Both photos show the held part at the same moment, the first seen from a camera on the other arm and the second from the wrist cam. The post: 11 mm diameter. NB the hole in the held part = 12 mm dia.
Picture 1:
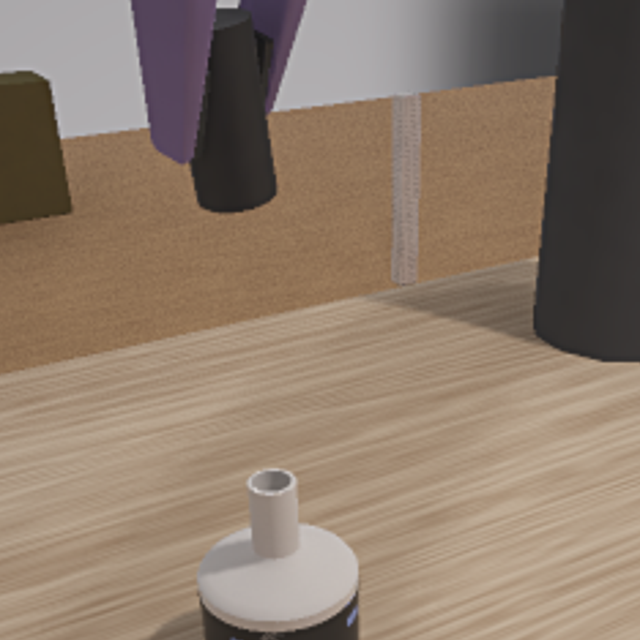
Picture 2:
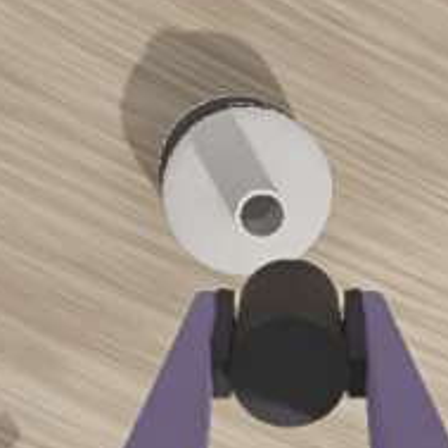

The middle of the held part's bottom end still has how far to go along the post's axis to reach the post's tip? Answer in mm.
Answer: 63 mm

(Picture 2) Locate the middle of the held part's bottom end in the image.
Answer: (289, 305)

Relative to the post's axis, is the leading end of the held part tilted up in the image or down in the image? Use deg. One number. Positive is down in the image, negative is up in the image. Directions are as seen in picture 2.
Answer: 0

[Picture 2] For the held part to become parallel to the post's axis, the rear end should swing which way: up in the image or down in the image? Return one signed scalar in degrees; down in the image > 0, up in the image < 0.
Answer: 0

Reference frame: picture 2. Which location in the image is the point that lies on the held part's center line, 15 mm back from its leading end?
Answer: (289, 336)

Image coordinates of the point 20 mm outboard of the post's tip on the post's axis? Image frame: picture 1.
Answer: (265, 400)

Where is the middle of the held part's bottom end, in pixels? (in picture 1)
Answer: (237, 197)

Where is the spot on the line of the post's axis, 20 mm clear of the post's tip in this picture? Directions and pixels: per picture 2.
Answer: (275, 237)

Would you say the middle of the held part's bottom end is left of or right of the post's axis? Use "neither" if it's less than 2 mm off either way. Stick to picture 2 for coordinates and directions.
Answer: left

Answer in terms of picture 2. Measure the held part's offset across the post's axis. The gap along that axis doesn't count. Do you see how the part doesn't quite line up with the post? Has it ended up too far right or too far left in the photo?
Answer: It's ended up too far left.

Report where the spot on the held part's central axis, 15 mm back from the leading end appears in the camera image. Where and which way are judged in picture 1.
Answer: (222, 113)

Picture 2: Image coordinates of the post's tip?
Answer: (262, 215)

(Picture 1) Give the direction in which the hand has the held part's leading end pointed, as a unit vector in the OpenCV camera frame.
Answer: [0.10, 0.76, 0.65]

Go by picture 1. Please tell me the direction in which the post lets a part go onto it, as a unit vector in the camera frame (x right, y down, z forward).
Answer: [0.02, 0.84, 0.55]

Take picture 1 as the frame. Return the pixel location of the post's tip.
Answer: (271, 481)

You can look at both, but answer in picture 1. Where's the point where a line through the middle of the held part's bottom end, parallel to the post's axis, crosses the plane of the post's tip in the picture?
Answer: (261, 489)

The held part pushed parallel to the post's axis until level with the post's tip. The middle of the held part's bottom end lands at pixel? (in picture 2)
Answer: (242, 216)

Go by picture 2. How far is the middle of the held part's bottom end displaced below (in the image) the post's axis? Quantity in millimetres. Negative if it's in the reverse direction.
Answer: 0

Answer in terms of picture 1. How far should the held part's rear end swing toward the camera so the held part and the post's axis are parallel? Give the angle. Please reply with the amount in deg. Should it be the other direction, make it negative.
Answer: -7
